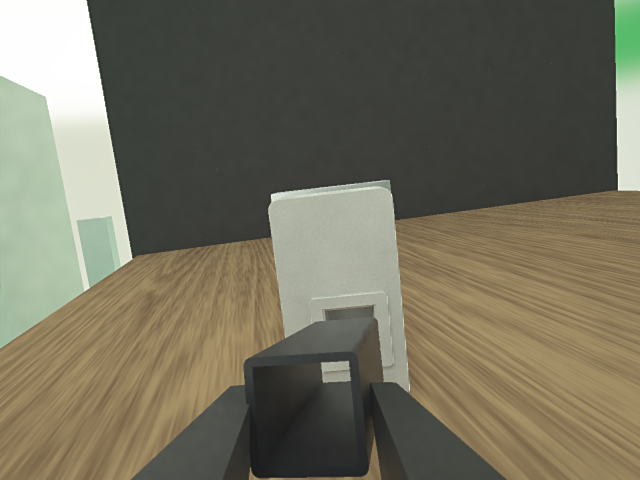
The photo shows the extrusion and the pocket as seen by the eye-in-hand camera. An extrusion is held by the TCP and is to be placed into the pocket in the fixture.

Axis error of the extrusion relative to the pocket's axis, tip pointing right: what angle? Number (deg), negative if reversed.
+7
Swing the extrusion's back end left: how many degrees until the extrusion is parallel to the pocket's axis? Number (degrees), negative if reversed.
-7
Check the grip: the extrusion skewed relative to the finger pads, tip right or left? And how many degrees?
right, 12°
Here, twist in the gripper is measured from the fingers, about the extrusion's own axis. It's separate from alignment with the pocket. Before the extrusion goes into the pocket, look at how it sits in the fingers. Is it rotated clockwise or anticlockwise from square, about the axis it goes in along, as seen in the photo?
It's rotated anticlockwise from square.
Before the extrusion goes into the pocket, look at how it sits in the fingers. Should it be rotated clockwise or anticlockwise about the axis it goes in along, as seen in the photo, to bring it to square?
It should be rotated clockwise.
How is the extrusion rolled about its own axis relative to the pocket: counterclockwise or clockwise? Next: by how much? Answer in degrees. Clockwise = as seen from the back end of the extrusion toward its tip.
0°
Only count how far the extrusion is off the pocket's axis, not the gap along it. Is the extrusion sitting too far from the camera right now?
No
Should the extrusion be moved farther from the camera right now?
Yes
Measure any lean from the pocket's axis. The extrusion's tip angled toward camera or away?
away
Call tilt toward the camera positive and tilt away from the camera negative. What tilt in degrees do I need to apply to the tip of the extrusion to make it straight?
+13°
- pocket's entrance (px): [351, 333]
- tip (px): [347, 352]
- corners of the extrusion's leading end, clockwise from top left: [312, 321], [377, 316], [384, 384], [318, 388]
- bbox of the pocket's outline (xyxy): [324, 307, 378, 358]
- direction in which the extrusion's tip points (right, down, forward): [0.18, 0.08, 0.98]
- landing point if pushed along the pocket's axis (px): [346, 299]
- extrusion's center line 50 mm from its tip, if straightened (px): [350, 458]
